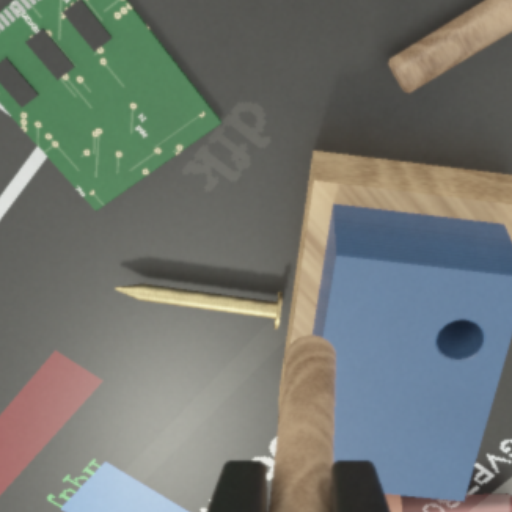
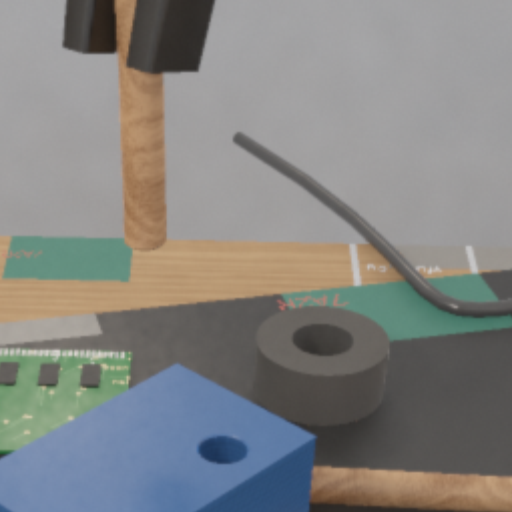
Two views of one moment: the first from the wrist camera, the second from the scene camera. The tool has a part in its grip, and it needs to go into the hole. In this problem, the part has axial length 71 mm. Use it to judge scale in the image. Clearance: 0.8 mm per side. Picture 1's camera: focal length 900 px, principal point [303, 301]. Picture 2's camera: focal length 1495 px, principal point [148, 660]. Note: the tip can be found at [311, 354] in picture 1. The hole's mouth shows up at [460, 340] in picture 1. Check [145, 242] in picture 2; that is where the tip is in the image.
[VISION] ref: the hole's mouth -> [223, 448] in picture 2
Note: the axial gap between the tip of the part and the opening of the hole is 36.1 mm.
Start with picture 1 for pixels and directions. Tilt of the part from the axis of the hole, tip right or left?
Right
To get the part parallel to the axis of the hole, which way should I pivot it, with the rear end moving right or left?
Right
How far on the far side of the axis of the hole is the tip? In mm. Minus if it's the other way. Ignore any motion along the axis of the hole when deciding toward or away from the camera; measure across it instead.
-26
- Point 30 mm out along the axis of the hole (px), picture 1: [479, 409]
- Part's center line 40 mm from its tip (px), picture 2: [141, 86]
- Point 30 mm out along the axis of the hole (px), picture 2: [228, 345]
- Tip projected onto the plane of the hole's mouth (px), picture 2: [145, 364]
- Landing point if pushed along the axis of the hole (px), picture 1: [310, 276]
